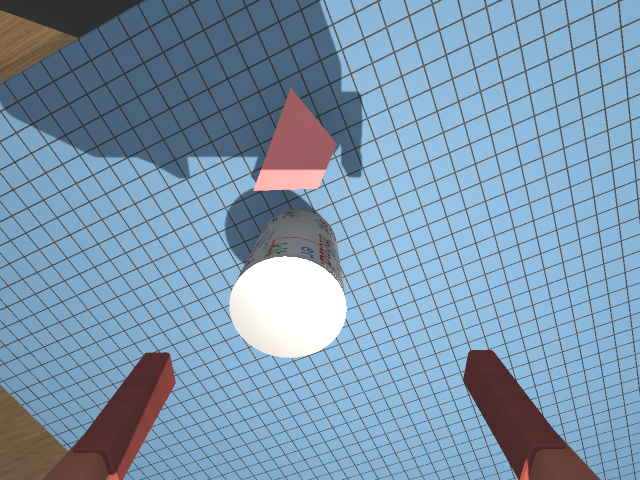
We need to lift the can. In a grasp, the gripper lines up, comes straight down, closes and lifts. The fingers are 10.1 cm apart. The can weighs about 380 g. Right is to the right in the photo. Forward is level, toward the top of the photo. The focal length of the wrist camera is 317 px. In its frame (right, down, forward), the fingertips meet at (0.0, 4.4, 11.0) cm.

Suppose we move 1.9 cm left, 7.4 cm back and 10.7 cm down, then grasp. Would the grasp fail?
Yes.
